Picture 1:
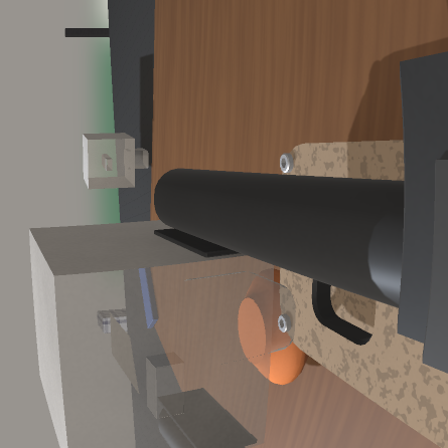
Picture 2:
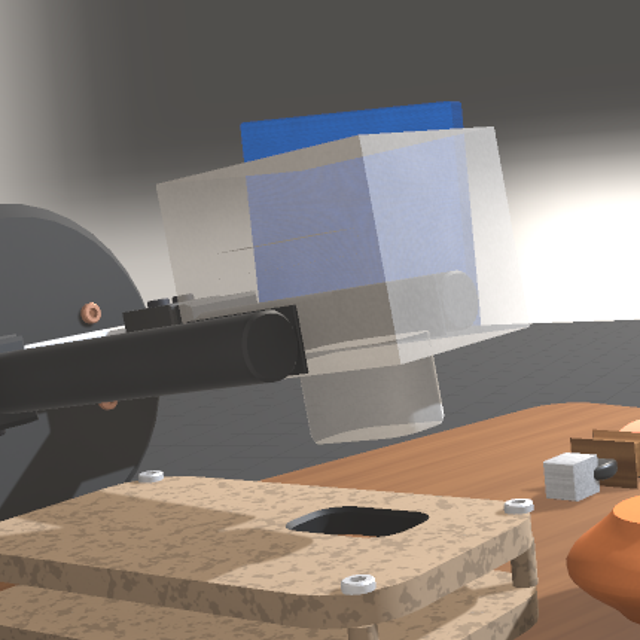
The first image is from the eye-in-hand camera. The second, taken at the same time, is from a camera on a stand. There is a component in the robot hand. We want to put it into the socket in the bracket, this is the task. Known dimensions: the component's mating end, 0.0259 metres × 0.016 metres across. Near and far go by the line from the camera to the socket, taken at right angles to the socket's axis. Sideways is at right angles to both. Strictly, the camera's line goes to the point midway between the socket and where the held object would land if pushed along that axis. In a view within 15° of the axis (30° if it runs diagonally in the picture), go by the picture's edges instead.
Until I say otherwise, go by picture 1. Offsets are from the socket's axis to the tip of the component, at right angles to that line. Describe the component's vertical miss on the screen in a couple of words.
Too far up
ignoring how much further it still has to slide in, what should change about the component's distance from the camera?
make it closer
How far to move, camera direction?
7 mm toward the camera.
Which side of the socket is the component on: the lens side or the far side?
the far side
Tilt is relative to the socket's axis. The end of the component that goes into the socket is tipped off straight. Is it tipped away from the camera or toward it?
away
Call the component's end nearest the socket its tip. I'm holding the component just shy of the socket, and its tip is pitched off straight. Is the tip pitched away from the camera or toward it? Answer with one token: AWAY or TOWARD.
AWAY
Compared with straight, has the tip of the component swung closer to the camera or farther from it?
farther
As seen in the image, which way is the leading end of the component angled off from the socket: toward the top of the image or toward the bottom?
top
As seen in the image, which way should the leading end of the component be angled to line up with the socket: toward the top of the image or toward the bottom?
bottom
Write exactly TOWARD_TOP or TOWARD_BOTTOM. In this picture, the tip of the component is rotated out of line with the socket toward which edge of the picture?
TOWARD_TOP
